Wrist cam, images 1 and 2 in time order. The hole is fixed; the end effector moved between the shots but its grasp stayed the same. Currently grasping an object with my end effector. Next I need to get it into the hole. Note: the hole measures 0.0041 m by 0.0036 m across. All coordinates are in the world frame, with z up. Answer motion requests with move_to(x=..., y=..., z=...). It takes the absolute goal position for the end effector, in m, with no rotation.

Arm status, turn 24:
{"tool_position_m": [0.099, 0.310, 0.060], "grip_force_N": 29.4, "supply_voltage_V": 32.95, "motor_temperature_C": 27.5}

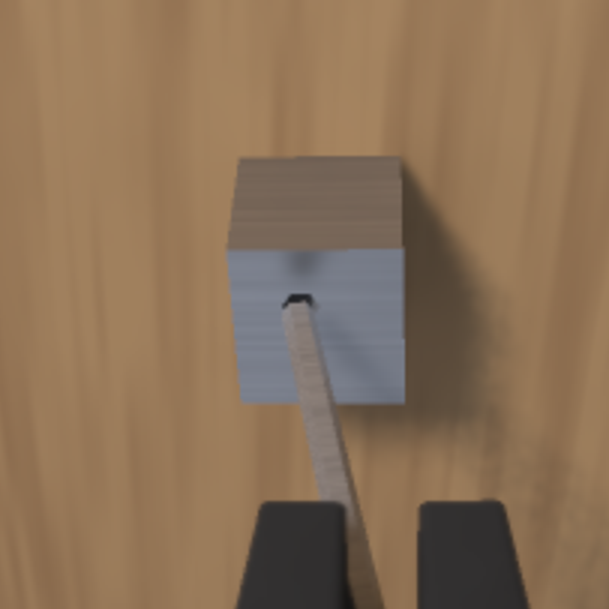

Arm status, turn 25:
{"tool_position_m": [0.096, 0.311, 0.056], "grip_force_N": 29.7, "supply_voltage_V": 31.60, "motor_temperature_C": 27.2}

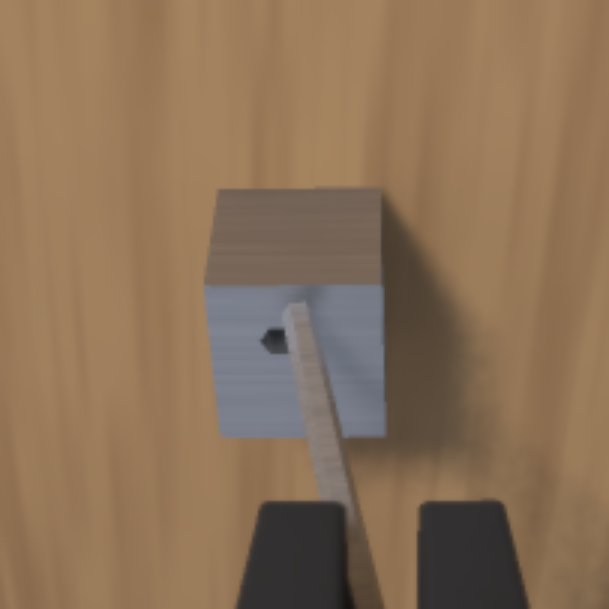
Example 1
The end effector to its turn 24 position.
move_to(x=0.099, y=0.310, z=0.060)
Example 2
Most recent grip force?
29.7 N
